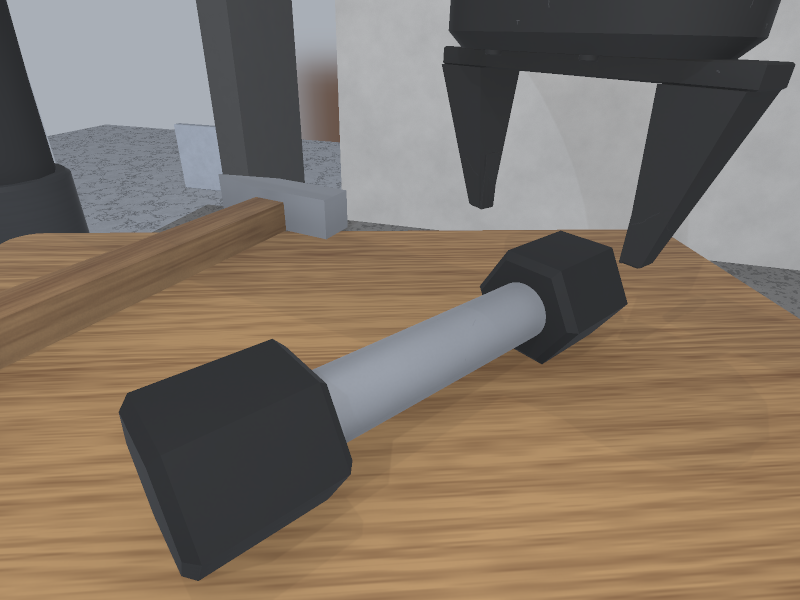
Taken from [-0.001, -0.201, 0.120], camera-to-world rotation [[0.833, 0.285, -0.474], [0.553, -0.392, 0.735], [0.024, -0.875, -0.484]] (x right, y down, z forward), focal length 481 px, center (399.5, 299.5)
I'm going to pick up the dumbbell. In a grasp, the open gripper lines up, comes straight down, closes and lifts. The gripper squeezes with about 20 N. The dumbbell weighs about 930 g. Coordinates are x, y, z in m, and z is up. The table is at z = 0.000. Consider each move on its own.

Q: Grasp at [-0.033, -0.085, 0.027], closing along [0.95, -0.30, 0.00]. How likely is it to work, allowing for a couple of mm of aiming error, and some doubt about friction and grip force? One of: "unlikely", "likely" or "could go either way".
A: unlikely

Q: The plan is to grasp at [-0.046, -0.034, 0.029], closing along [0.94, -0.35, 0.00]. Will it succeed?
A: No.
